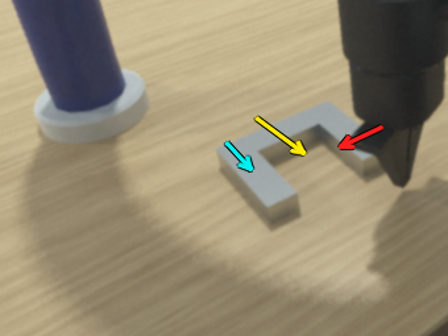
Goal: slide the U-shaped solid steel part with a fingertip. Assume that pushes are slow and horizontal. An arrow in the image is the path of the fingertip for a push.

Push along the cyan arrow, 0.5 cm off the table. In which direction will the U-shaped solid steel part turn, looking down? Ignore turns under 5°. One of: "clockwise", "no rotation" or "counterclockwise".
counterclockwise
